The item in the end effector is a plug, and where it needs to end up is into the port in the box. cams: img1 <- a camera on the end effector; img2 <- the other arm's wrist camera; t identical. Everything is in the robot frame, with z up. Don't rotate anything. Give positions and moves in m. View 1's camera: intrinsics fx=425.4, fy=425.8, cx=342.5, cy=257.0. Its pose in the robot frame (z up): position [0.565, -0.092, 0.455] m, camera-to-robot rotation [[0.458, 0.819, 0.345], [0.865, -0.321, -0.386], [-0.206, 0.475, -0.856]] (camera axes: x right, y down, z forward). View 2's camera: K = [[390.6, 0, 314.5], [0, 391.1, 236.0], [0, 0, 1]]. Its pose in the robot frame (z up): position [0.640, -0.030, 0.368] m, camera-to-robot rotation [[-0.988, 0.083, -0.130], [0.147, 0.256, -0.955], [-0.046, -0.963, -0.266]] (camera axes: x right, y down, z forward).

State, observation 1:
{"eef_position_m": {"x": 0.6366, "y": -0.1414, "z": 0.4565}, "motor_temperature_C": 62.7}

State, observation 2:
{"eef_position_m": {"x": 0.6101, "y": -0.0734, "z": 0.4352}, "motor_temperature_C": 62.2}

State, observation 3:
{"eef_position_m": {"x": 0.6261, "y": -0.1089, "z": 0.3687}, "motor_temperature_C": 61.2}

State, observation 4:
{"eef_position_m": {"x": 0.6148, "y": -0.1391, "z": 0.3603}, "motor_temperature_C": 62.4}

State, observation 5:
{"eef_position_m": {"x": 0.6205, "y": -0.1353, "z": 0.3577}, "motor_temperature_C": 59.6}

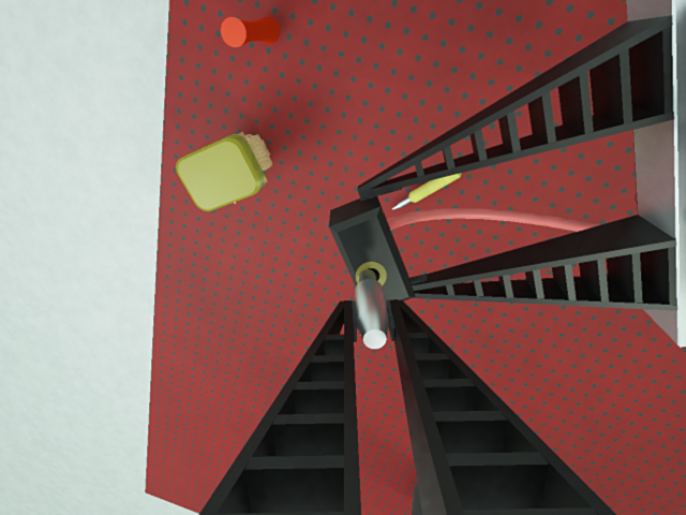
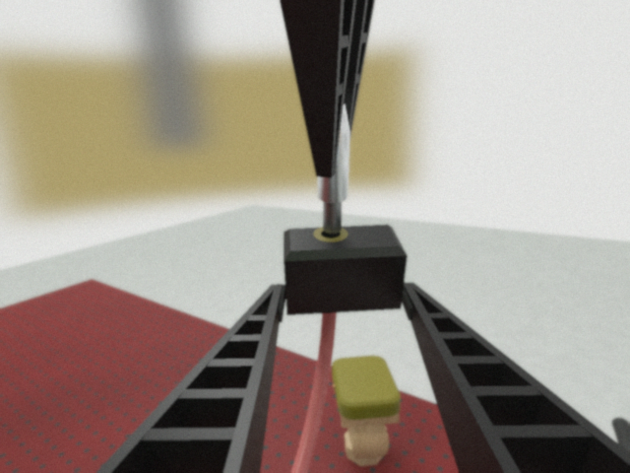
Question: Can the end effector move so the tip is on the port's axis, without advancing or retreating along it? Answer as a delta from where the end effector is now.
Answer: {"x": 0.0007, "y": 0.0011, "z": -0.0003}

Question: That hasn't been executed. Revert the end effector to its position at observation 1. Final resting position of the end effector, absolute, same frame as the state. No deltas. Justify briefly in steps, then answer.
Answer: Now at {"x": 0.6205, "y": -0.1353, "z": 0.3577}
Move by {"x": 0.0161, "y": -0.0061, "z": 0.0988}
x: 0.6205 + 0.0161 = 0.6366
y: -0.1353 - 0.0061 = -0.1414
z: 0.3577 + 0.0988 = 0.4565
Final answer: {"x": 0.6366, "y": -0.1414, "z": 0.4565}

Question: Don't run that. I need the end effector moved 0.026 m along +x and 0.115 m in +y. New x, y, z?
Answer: {"x": 0.6465, "y": -0.0203, "z": 0.3577}
